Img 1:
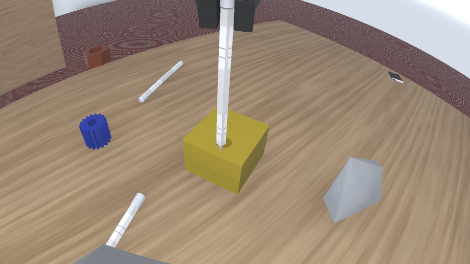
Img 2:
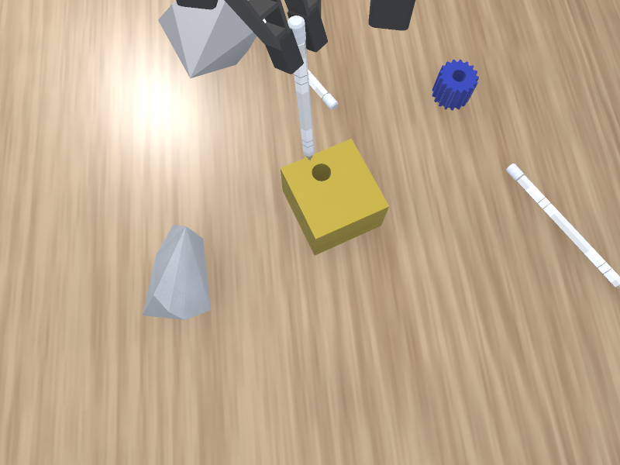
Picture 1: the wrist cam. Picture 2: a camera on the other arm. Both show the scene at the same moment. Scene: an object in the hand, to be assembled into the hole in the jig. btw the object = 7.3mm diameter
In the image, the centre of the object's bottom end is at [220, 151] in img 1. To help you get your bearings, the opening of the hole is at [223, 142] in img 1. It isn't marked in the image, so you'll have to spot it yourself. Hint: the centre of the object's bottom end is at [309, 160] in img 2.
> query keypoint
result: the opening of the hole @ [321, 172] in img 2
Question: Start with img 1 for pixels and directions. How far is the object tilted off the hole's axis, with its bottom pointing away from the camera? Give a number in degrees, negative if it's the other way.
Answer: 5.1
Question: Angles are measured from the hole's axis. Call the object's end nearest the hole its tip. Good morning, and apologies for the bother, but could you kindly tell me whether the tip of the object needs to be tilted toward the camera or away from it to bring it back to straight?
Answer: Toward
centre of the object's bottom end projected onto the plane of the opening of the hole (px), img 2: [309, 161]
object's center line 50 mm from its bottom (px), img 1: [223, 94]
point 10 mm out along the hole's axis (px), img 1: [224, 132]
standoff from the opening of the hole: 1 mm
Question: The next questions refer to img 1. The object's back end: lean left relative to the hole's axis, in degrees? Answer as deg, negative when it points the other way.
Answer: 0.7
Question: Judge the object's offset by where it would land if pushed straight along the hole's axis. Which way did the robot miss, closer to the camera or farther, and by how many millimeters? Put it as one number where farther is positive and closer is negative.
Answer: -10 mm
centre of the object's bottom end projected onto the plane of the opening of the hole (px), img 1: [220, 152]
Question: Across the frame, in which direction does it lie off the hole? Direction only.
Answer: left
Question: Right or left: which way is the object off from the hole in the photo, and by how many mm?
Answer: Left, 2 mm
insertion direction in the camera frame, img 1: [-0.08, 0.75, 0.66]
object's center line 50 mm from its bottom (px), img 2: [305, 111]
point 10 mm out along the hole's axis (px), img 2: [322, 165]
